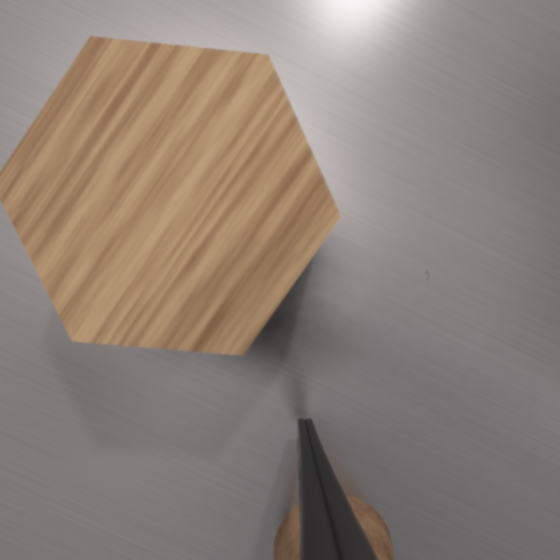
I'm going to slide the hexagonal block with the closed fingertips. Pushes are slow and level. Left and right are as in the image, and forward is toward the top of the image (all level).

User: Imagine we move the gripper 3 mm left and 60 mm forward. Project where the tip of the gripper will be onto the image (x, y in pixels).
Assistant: (296, 246)

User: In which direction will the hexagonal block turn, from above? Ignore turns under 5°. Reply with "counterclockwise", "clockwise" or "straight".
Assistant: counterclockwise

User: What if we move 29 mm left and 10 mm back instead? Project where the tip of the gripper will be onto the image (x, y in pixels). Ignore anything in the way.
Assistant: (215, 464)
